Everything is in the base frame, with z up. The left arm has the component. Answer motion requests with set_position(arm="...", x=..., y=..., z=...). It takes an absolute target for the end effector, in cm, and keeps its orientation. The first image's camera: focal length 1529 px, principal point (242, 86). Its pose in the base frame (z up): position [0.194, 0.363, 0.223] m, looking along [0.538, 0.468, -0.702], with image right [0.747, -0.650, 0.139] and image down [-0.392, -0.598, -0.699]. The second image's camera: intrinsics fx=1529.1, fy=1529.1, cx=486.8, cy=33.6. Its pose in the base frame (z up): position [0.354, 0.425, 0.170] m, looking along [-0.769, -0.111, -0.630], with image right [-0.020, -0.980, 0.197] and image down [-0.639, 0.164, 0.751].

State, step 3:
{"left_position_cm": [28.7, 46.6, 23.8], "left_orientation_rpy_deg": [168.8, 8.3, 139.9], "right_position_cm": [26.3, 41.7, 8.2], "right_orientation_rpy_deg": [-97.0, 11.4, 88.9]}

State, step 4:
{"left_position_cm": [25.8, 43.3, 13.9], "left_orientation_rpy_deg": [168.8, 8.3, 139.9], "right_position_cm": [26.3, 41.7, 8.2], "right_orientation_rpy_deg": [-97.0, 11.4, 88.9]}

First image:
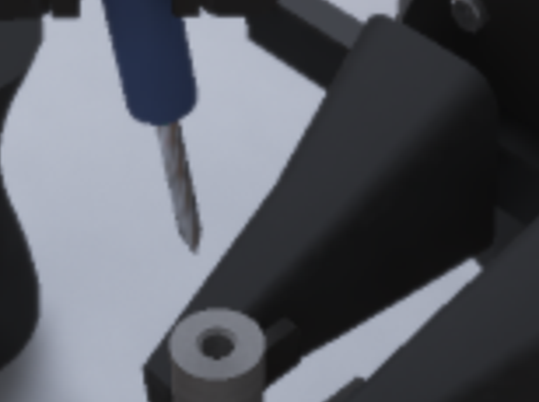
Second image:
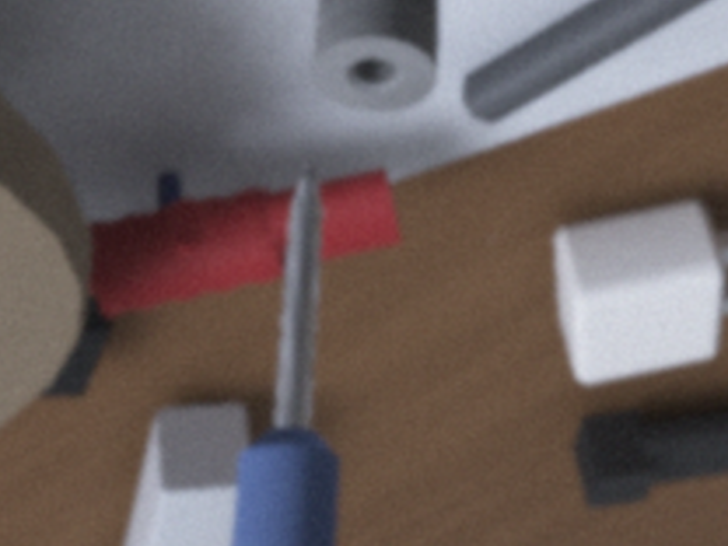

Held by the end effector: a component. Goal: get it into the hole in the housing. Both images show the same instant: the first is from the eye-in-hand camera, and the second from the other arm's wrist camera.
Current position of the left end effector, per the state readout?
[25.8, 43.3, 13.9]
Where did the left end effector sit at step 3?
[28.7, 46.6, 23.8]
